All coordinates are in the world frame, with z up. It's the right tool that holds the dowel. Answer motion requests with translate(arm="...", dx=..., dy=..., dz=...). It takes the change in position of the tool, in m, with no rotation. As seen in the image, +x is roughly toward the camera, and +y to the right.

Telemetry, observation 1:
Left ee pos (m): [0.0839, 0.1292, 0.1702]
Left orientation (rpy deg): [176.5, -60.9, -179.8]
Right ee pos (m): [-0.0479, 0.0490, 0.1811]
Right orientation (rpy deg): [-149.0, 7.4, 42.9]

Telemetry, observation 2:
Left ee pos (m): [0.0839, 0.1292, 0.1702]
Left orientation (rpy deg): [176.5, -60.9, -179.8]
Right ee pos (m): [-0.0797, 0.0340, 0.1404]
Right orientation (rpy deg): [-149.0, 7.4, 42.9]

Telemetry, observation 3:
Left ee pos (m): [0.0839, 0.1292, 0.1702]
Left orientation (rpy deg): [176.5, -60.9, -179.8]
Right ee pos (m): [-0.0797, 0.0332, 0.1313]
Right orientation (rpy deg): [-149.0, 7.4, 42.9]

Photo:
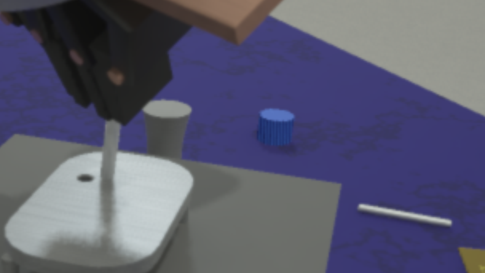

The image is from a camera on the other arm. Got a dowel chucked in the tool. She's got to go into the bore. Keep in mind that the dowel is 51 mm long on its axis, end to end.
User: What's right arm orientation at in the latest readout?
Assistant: [-149.0, 7.4, 42.9]

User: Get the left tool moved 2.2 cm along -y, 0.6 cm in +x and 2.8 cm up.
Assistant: translate(arm="left", dx=0.0060, dy=-0.0220, dz=0.0280)
